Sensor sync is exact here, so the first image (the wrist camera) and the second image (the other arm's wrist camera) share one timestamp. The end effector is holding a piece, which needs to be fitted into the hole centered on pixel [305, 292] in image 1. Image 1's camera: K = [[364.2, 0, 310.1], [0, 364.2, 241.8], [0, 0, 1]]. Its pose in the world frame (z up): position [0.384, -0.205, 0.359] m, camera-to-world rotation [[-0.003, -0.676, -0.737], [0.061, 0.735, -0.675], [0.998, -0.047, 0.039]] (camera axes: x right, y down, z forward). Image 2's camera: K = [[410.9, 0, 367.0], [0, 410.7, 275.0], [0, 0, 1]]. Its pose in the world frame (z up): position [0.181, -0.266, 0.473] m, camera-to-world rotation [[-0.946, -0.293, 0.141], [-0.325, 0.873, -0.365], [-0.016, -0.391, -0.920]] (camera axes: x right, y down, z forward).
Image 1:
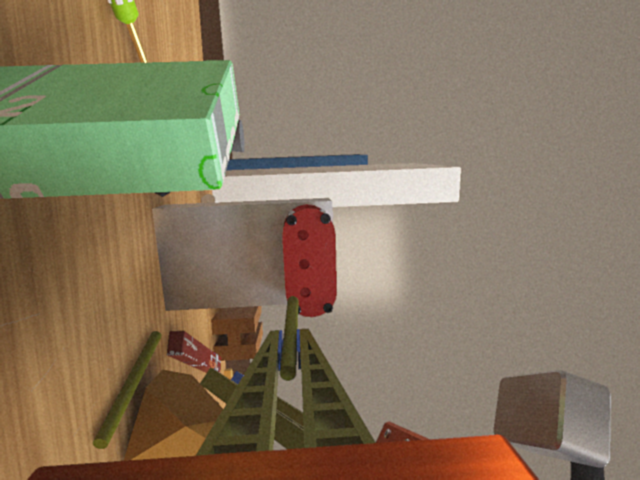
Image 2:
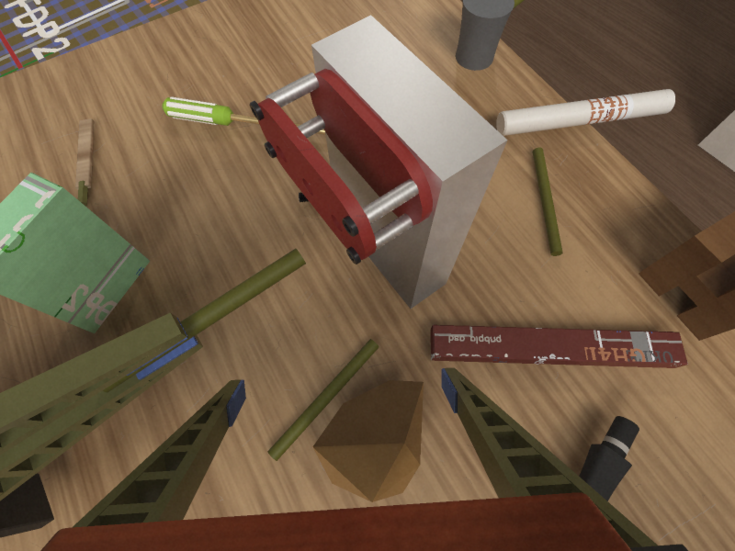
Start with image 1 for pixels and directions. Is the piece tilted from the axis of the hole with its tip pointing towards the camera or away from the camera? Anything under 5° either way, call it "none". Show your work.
Tip at x=292, y=301
50 mm back along its center line: x=289, y=348
If it were straight, that would be at x=292, y=348
The difference has a component of 0.1 px towards the camera
At about 2.33 px/mm, that's 0.1 / 2.33 = 0.0 mm
Its rear end leans asin(0.0 / 50) = 0° that way
Answer: none

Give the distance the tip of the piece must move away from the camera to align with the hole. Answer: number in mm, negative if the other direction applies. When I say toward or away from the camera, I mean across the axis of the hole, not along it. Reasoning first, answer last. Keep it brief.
Image 1: tip at x=292, y=301, hole at x=305, y=292
Image 2: tip at x=300, y=256, hole at x=336, y=223
Let g be the gap along the axis, d the offset away from image 1's camera, and s the offset to the right in image 1
s ≈ -7.1 mm
In image 1 it looks 4.0 mm out along the axis: 0.34 g + 0.94 d + 0.05 s = 4.0
In image 2 it looks 15.3 mm out along the axis: 0.98 g - 0.11 d - 0.2 s = 15.3
Solving: g = 14.1 mm, d = -0.5 mm
Answer: +0.5
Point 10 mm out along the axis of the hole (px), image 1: x=306, y=298
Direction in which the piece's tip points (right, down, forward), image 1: [-0.02, -0.21, 0.98]
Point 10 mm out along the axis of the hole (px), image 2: x=309, y=240
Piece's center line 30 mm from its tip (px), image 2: x=217, y=309
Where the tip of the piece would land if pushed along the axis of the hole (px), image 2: x=337, y=232
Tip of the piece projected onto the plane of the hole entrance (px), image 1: x=292, y=292
